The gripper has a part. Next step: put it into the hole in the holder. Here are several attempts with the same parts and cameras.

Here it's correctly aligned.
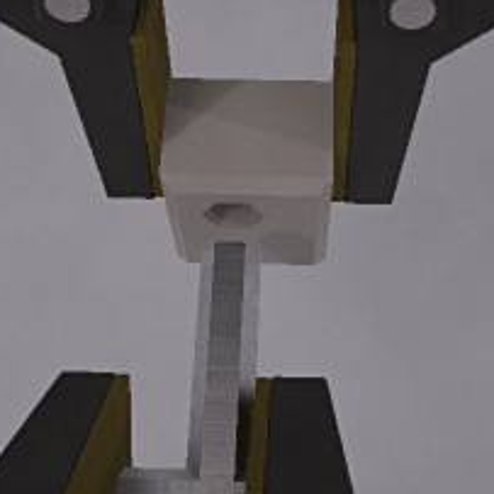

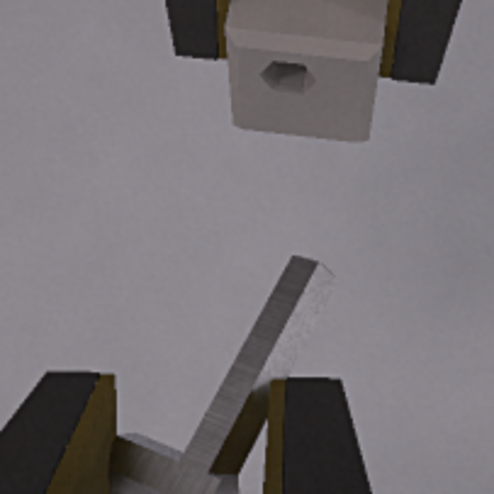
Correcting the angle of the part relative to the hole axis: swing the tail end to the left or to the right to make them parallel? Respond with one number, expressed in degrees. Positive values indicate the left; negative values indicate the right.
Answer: -19

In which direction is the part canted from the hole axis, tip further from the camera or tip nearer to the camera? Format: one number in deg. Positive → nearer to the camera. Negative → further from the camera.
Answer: -1

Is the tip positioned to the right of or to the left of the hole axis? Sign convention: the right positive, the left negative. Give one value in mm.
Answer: 7.1

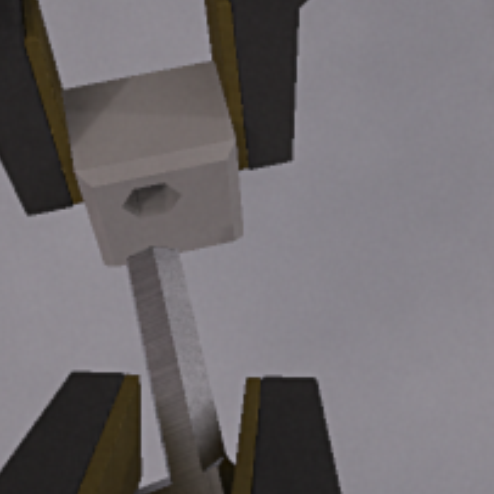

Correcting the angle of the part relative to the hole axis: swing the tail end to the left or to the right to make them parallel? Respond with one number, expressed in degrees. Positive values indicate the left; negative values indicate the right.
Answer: 1

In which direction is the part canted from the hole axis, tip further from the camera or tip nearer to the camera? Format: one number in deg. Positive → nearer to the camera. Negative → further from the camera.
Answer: 3

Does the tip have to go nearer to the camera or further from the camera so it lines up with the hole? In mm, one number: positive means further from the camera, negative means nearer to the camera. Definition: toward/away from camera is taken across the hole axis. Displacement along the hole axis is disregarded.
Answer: 3.3

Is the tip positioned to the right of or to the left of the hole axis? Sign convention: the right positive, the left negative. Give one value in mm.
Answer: -1.5

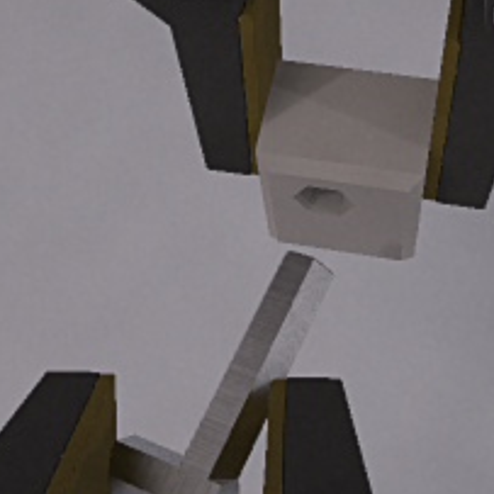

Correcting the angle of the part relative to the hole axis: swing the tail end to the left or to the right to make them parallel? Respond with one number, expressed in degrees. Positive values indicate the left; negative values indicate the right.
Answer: -14

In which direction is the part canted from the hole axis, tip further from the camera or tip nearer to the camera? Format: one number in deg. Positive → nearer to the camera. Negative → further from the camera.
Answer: 2

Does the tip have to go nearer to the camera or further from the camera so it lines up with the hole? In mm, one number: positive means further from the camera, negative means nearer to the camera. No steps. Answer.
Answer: 1.4

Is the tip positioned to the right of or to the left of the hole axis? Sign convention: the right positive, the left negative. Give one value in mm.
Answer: -0.3

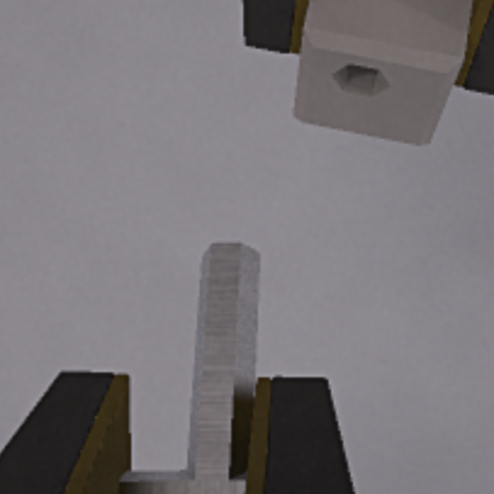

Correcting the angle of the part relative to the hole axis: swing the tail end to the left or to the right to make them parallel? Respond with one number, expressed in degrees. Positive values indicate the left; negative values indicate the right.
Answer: 10

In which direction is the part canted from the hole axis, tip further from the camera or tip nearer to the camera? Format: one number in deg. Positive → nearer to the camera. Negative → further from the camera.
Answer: -4

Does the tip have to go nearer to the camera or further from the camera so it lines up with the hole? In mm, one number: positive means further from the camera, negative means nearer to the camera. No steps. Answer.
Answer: -1.1

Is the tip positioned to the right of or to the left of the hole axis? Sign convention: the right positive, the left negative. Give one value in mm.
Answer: -11.8

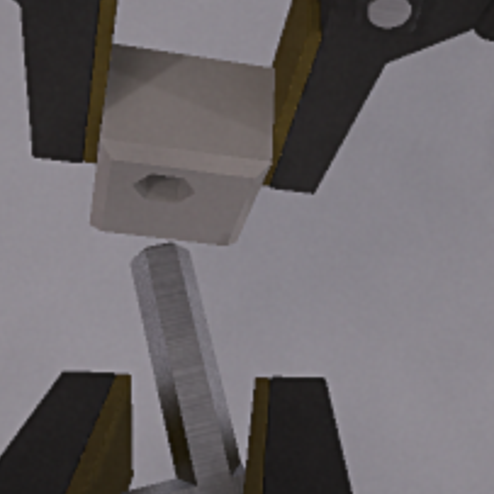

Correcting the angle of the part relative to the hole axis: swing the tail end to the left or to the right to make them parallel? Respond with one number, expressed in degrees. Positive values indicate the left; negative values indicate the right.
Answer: 17

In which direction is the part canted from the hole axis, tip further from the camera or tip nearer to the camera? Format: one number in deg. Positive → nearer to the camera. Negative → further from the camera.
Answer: 2

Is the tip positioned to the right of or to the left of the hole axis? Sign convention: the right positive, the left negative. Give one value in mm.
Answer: 0.1

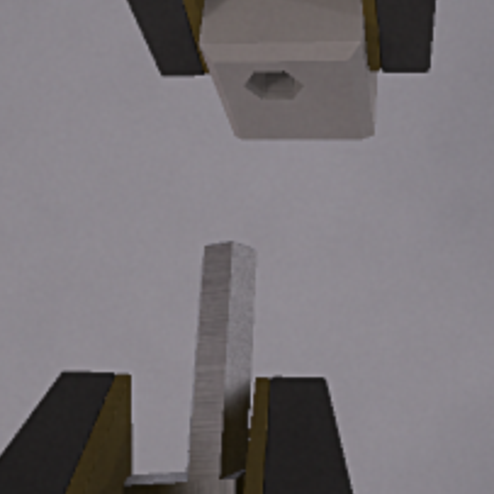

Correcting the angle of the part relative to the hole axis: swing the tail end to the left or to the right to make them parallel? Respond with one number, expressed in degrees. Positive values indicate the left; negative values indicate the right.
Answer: 3

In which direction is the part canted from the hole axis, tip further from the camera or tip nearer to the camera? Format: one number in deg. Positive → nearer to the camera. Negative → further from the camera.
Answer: -3

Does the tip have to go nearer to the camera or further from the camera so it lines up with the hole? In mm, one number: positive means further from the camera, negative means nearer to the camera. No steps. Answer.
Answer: -1.9

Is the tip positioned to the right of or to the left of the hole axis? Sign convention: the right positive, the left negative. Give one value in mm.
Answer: -3.5

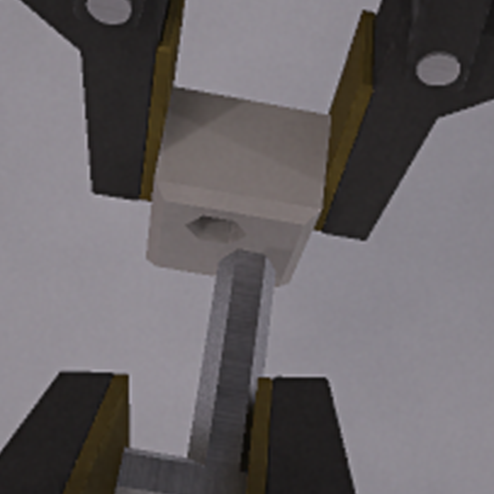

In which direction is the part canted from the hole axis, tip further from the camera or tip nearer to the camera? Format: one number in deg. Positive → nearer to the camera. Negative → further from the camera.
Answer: -9

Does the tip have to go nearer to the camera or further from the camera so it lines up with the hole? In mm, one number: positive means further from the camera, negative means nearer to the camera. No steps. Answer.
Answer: -0.1

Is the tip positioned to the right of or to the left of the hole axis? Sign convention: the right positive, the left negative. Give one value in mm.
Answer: 4.7
